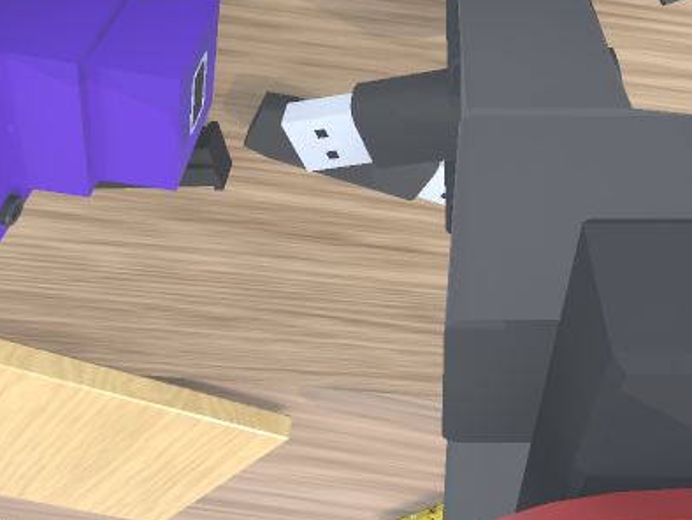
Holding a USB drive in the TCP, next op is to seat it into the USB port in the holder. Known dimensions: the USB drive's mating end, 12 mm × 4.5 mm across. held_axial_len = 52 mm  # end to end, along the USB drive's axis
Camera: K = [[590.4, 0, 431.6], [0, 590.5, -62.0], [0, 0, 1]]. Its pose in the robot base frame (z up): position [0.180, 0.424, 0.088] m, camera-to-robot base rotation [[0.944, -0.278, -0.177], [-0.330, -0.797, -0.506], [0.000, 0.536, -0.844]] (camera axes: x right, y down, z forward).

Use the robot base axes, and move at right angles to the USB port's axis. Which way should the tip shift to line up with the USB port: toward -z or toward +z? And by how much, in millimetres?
-z, 5.7 mm
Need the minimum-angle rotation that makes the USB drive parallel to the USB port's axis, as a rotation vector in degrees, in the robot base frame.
[1, 1, -28]
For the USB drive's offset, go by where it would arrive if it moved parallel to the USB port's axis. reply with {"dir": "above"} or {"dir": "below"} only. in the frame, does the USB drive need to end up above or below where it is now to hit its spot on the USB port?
{"dir": "above"}
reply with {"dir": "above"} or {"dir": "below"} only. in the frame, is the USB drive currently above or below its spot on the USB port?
{"dir": "below"}
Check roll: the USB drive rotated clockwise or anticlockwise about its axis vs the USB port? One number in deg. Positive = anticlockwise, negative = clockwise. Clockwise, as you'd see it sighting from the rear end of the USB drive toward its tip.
0
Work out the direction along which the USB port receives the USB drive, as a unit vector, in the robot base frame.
[-0.83, 0.55, 0.00]
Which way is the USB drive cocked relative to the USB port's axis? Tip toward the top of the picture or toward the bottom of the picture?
down
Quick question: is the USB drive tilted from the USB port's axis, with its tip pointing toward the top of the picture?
no
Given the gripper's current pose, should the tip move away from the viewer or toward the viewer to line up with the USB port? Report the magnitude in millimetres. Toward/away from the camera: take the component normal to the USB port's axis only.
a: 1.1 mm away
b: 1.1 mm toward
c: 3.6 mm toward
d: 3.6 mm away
d
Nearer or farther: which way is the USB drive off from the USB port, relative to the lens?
Nearer
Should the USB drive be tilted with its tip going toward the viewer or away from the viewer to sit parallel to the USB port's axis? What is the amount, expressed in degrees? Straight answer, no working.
toward, 24°
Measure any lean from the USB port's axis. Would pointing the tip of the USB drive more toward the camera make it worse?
No
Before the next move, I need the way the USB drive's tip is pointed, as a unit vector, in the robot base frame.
[-1.00, 0.09, -0.03]
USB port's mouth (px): (198, 93)
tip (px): (296, 137)
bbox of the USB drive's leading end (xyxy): [279, 102, 312, 172]
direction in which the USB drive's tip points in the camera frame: [-0.97, 0.19, 0.15]
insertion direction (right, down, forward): [-0.97, -0.21, -0.13]
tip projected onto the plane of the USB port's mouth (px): (186, 120)
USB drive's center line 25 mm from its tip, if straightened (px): (444, 161)
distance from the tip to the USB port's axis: 5.7 mm
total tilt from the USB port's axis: 29°
